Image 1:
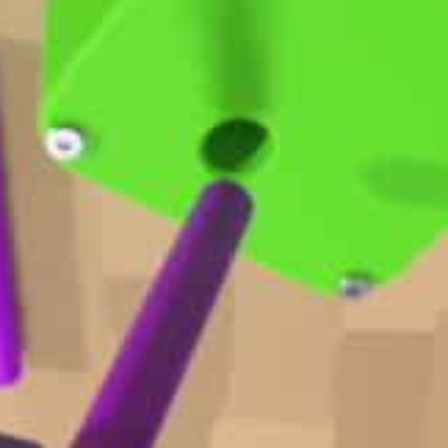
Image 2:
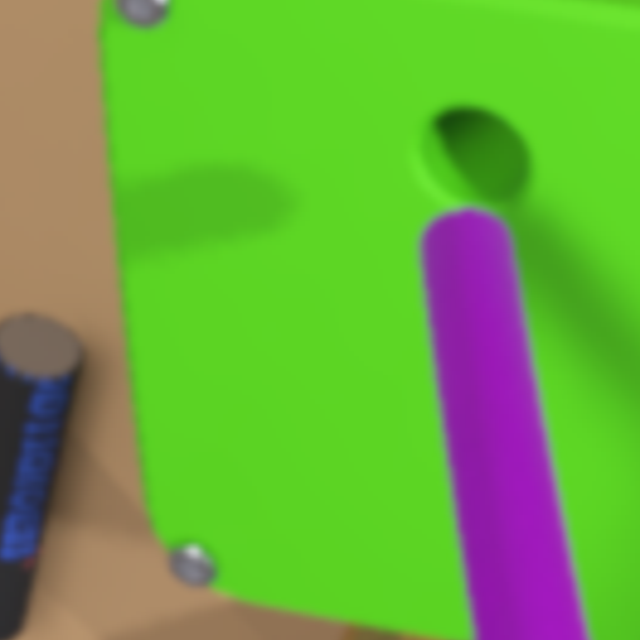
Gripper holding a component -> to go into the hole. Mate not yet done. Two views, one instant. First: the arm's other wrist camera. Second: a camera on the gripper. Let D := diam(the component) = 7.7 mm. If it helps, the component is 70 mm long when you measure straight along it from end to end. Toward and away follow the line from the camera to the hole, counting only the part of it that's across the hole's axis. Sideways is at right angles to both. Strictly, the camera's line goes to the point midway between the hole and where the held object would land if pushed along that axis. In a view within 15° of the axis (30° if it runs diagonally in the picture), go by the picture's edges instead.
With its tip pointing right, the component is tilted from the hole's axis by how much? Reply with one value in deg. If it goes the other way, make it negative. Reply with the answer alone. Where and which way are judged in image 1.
15
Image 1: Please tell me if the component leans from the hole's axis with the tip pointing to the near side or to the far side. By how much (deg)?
14° to the far side
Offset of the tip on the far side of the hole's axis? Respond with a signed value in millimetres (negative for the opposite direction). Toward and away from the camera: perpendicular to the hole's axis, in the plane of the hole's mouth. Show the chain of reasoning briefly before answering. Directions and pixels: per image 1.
Image 1: tip at (225, 205), hole at (239, 149)
Image 2: tip at (465, 247), hole at (472, 161)
Let g be the gap along the axis, d the offset away from image 1's camera, and s the offset to the right in image 1
s ≈ -2.6 mm
In image 1 it looks 6.9 mm out along the axis: 0.63 g + 0.78 d + 0.01 s = 6.9
In image 2 it looks 6.4 mm out along the axis: 0.59 g - 0.35 d + 0.73 s = 6.4
Solving: g = 13.1 mm, d = -1.7 mm
Answer: -1.7
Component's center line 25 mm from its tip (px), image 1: (178, 305)
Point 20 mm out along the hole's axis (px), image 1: (251, 249)
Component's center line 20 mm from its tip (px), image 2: (489, 400)
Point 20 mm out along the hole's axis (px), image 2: (403, 292)
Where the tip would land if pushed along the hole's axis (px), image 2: (507, 163)
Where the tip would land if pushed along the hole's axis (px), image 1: (218, 142)
